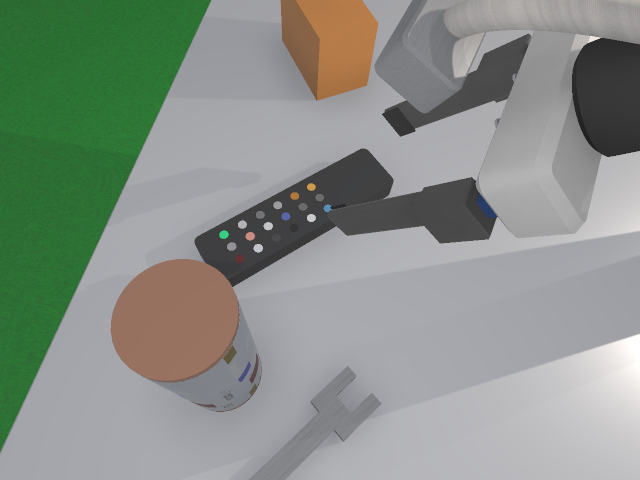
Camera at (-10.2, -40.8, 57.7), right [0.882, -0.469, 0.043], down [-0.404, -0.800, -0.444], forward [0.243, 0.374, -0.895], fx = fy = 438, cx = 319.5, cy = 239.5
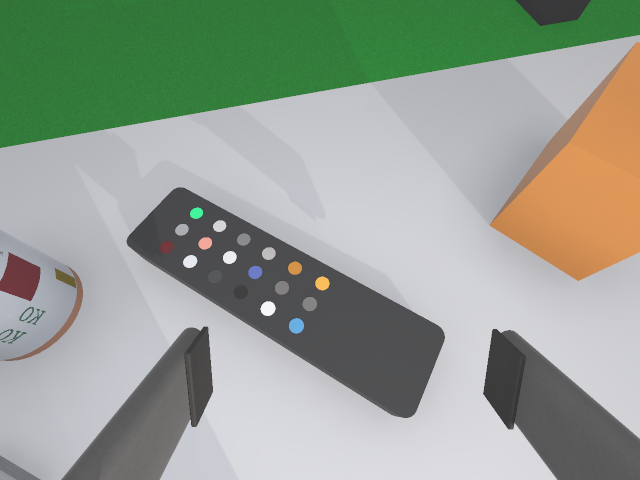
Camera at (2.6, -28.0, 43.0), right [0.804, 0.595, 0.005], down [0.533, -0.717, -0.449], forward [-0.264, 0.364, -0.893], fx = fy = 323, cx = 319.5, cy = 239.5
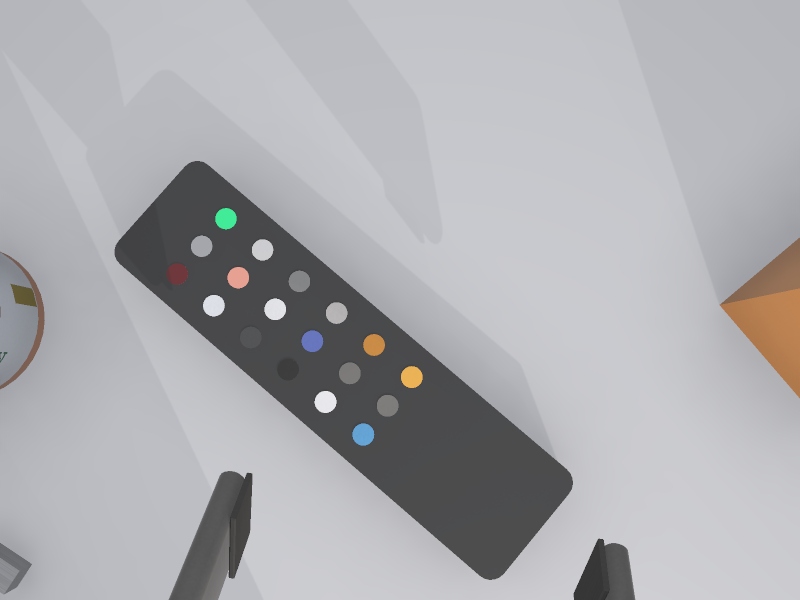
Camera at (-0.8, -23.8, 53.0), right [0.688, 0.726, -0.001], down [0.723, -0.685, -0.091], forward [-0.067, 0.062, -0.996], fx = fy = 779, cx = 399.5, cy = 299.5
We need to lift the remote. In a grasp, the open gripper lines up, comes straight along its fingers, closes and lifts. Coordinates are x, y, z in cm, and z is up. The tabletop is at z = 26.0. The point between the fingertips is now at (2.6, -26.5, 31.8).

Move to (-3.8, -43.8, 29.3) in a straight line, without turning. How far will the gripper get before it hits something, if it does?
All the way
